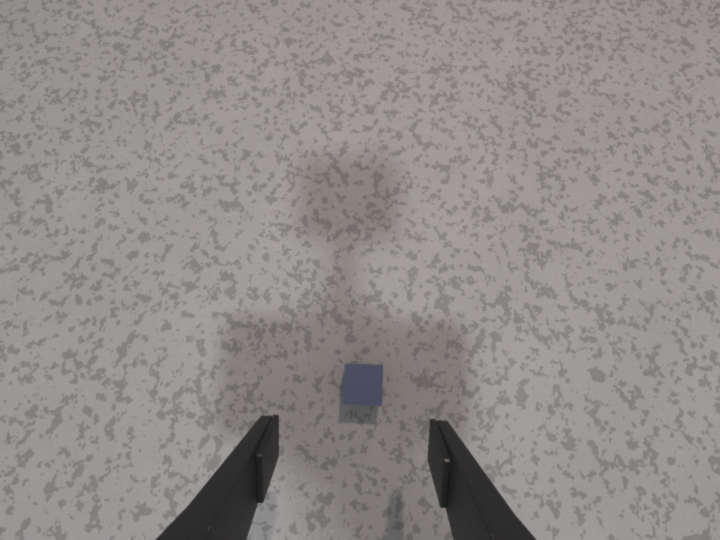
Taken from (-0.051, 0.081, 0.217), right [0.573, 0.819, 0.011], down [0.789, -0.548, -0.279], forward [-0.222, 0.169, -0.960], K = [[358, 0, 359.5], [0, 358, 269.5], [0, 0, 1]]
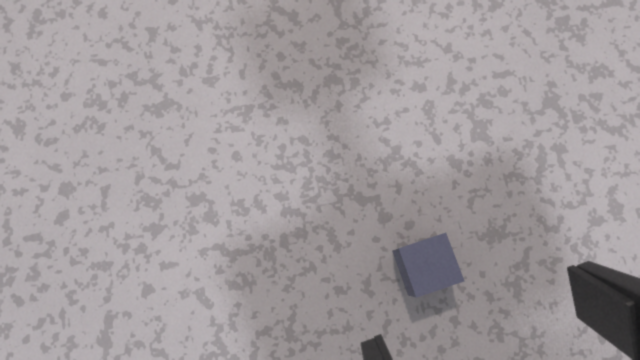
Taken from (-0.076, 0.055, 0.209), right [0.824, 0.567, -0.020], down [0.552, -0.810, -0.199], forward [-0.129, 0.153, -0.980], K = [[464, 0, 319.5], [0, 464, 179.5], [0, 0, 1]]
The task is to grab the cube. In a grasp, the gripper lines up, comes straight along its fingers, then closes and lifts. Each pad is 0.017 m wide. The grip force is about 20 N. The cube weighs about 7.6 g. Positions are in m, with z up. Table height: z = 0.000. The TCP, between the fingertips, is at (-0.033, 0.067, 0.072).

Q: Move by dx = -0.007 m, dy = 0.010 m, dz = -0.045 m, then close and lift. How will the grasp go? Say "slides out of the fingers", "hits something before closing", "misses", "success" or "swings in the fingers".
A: misses

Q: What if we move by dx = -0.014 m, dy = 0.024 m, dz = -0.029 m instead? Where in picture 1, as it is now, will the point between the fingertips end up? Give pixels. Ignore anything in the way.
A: (378, 368)

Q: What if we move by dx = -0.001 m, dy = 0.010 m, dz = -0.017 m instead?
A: (373, 413)

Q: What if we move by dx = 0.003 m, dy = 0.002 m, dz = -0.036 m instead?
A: (362, 427)

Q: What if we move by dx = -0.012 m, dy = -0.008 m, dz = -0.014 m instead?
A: (320, 418)

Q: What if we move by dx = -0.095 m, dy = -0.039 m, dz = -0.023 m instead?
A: (170, 300)

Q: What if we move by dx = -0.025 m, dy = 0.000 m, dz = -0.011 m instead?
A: (319, 379)

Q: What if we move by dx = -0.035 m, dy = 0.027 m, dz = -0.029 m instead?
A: (358, 326)
